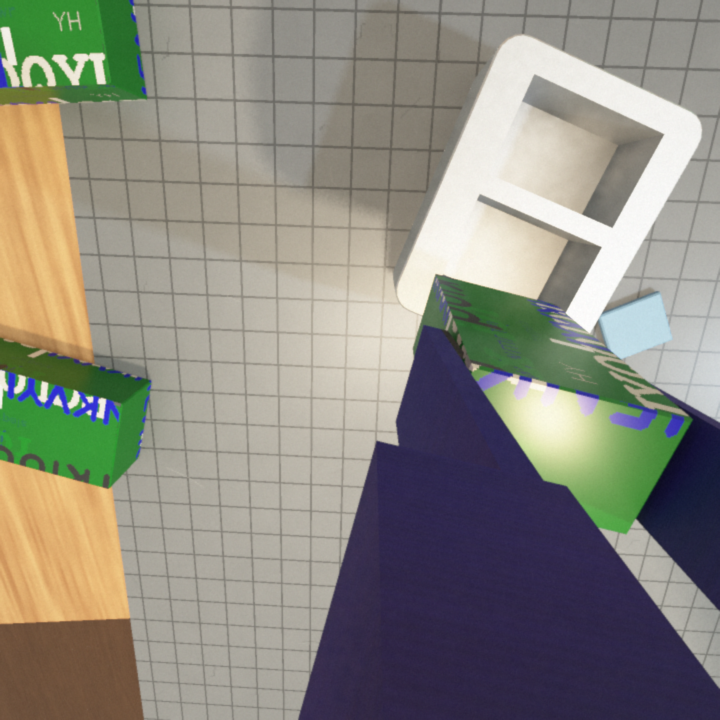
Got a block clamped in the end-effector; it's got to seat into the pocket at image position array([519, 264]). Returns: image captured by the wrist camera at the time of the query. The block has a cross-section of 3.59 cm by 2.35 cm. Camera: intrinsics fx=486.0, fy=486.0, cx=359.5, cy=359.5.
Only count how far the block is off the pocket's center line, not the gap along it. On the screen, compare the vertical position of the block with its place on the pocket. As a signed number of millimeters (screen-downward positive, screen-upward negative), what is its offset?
+18 mm
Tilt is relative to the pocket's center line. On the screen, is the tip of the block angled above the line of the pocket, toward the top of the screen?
Yes
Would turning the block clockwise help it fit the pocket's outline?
Yes.
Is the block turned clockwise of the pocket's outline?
No.
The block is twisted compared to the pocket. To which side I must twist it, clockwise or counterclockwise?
Clockwise
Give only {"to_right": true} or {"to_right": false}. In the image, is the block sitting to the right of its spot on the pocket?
{"to_right": false}
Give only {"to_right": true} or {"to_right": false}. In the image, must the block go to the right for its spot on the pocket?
{"to_right": true}
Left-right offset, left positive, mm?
10 mm
